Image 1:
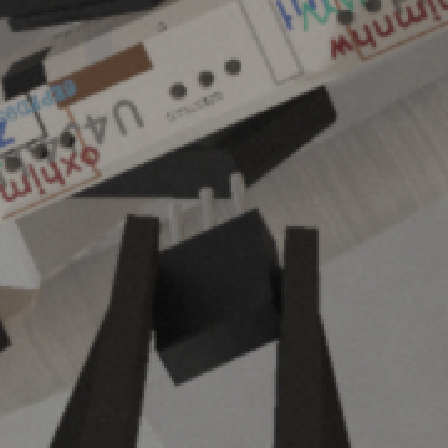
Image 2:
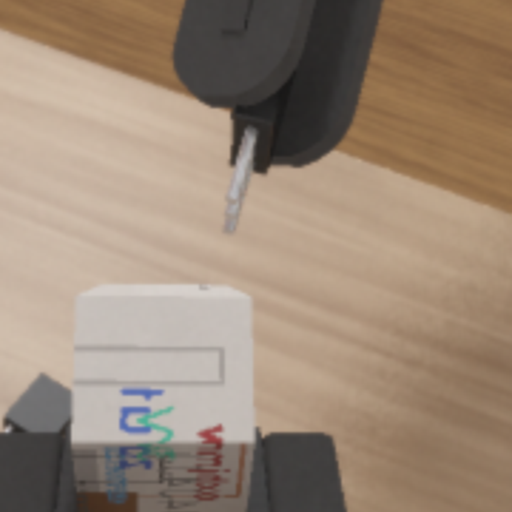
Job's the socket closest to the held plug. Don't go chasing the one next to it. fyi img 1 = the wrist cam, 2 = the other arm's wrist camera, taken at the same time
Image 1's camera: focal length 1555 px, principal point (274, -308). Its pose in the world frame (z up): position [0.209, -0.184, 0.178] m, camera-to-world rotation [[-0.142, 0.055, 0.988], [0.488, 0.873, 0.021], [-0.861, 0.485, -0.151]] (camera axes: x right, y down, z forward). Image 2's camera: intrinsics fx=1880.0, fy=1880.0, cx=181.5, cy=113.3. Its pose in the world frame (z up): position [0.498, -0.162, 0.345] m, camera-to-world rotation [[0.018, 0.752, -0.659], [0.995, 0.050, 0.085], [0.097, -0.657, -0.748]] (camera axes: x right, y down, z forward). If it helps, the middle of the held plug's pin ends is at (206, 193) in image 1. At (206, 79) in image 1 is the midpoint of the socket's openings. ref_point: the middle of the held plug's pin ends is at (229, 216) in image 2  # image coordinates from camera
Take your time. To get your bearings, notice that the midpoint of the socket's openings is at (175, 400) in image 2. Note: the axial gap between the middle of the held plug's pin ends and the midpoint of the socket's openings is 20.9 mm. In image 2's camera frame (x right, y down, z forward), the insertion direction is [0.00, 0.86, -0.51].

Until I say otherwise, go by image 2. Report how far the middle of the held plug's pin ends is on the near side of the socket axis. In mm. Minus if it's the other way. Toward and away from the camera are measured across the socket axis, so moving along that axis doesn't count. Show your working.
Image 2: tip at (229, 216), socket at (175, 400)
Image 1: tip at (206, 193), socket at (206, 79)
Let g be the gap along the axis, d the offset away from image 2's camera, and s the offset to the right in image 2
s ≈ 5.9 mm
In image 2 it looks 19.8 mm out along the axis: 0.93 g - 0.38 d + 0.01 s = 19.8
In image 1 it looks 2.5 mm across the axis (right is positive): 0.82 d + 0.57 s = 2.5
Solving: g = 20.8 mm, d = -1.1 mm
Answer: 1.1
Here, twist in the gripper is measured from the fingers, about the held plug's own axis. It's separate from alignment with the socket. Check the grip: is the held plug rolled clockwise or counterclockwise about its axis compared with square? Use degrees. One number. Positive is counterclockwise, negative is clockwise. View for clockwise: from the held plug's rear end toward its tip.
28
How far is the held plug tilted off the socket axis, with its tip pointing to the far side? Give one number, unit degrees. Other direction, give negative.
-2
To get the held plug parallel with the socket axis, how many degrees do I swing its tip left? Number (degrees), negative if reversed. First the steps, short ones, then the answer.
Tip at (229, 216)
10 mm back along its center line: (252, 141)
If it were straight, that would be at (228, 137)
The difference has a component of 23.4 px right
At about 8.95 px/mm, that's 23.4 / 8.95 = 2.6 mm
Its rear end leans asin(2.6 / 10) = 15° that way, so its tip points left
Answer: -15
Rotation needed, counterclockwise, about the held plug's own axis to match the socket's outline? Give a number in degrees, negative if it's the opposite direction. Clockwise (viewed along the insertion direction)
-1
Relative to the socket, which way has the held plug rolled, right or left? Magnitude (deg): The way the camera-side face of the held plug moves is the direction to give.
1° right
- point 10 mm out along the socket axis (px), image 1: (200, 105)
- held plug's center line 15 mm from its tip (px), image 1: (217, 284)
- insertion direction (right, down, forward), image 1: [0.02, -0.03, 1.00]
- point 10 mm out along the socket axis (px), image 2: (175, 312)
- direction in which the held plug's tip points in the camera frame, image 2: [-0.26, 0.82, -0.52]
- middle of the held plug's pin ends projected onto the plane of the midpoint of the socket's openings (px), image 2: (232, 395)
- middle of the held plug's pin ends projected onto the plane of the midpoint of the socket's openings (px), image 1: (217, 129)
